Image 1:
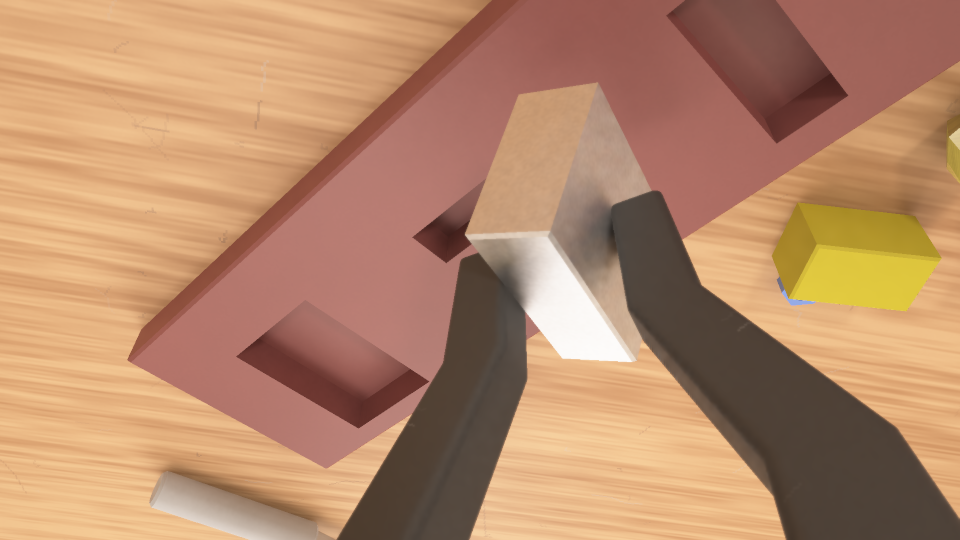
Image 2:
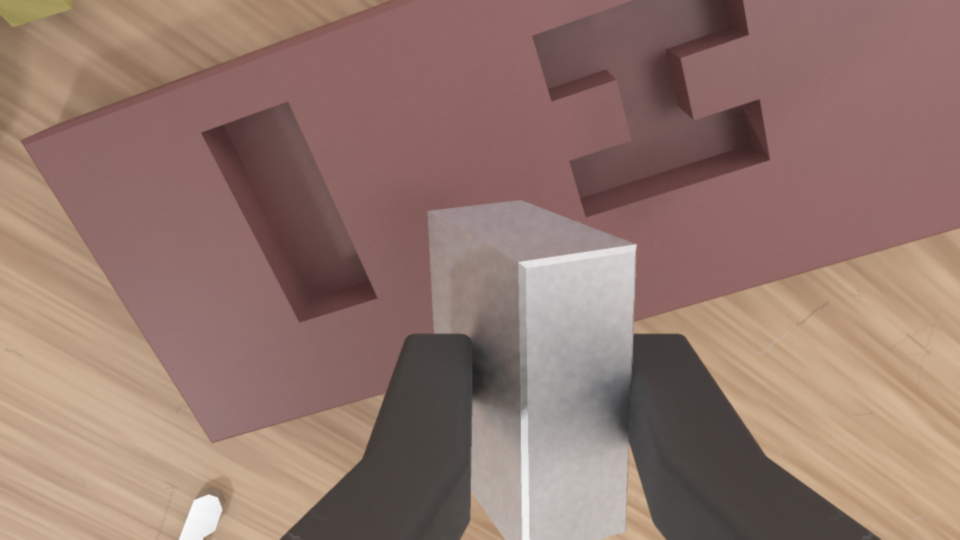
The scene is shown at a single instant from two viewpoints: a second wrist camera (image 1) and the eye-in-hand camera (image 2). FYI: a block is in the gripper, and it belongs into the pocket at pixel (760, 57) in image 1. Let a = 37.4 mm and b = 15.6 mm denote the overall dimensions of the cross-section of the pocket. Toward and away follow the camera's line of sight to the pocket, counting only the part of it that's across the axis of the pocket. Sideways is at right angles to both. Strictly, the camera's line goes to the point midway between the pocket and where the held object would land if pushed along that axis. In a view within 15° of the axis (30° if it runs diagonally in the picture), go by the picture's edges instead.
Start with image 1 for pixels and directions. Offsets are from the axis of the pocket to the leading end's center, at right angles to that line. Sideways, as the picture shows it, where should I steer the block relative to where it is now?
Further right

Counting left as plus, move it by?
-31.6 mm

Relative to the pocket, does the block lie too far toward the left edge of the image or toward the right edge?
It lies too far toward the left edge.

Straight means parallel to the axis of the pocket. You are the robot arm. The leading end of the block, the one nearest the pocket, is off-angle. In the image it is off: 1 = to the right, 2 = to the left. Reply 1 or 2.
1

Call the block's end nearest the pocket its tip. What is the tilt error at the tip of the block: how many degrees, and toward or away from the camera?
9.6° toward the camera

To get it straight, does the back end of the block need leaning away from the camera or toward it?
Toward the camera

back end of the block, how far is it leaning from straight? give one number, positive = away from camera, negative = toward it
+9.6°

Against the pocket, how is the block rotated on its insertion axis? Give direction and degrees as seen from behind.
Clockwise 18.8°

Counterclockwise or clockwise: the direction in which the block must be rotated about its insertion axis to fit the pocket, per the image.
counterclockwise

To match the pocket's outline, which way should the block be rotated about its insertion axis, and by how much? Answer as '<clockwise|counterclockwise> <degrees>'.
counterclockwise 18.8
